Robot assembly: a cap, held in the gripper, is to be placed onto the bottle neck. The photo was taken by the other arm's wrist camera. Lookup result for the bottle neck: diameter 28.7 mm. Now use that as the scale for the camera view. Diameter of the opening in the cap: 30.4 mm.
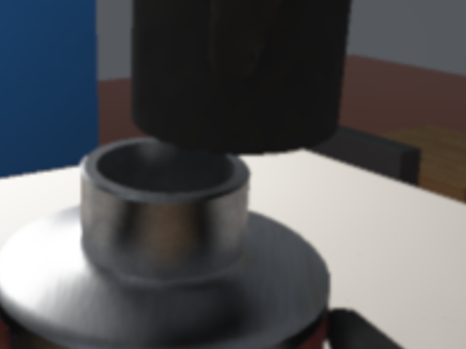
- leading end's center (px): (233, 118)
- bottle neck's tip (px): (165, 165)
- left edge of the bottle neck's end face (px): (84, 161)
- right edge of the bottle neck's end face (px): (247, 169)
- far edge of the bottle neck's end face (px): (169, 137)
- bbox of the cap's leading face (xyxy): [130, 87, 337, 156]
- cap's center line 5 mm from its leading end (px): (235, 89)
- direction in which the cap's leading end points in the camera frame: [-0.04, 0.92, 0.39]
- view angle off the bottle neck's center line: 68°
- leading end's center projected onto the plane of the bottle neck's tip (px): (230, 167)
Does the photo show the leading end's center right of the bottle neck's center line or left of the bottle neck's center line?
right
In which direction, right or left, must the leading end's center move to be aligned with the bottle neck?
left
